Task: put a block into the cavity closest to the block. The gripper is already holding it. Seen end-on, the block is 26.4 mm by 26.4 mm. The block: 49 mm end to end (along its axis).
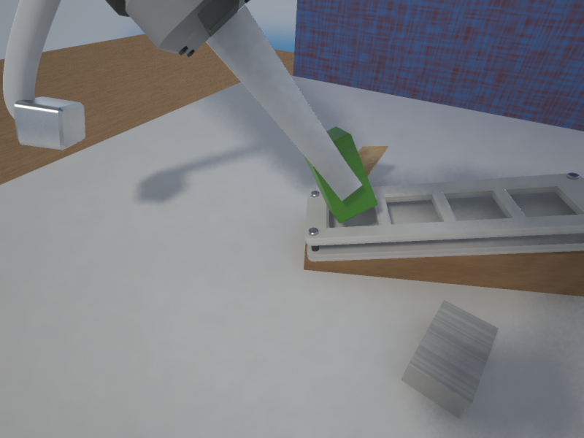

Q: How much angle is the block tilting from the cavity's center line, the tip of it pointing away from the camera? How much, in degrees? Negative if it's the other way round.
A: -5.4
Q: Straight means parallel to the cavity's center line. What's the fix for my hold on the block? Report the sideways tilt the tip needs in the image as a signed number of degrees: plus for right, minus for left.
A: -18.5°
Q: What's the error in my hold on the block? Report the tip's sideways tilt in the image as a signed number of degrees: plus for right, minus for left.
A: 18.5°
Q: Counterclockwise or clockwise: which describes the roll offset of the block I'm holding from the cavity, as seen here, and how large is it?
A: Counterclockwise, 17.3°.
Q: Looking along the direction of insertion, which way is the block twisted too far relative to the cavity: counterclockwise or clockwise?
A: counterclockwise
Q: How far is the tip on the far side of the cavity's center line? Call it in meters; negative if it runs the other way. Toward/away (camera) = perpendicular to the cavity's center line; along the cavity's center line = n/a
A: -0.004
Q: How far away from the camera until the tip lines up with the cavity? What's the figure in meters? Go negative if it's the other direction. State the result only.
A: 0.004
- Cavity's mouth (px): [352, 210]
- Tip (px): [352, 207]
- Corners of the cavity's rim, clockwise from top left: [328, 199], [373, 196], [379, 223], [328, 226]
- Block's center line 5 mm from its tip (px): [349, 200]
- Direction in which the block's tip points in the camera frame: [0.43, 0.80, 0.43]
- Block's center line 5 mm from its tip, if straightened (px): [351, 200]
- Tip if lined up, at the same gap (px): [352, 203]
